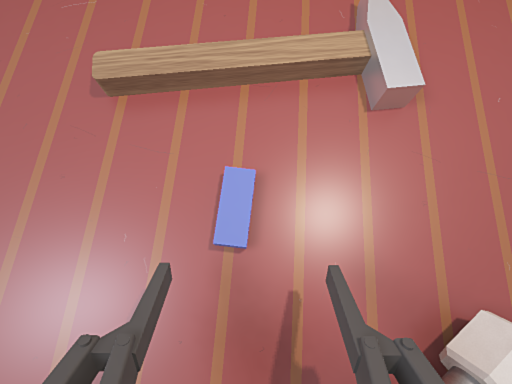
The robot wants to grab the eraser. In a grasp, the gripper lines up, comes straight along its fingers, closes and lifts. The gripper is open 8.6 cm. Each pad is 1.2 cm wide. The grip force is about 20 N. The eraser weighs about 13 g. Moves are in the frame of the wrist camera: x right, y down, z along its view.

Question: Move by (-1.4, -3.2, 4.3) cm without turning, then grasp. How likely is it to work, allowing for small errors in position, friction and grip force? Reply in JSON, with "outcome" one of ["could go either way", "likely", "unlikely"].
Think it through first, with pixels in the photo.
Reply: Open fingertips: (168, 209) and (291, 211)
Their height above the table: 1.3 cm
Way in: clear.
The fingers overlap it by 0.6 cm from their tips.
Width at the pads: 2.2 cm
Once gripped, the pads press on it about 10° from head-on.
Weight: about 13 g
Center of mass: (235, 207)
The pads can hold that.
Answer: {"outcome": "likely"}

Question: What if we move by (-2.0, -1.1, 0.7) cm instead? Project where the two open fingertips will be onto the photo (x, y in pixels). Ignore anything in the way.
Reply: (140, 249) and (289, 251)

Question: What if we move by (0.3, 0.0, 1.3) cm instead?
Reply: (182, 264) and (325, 267)
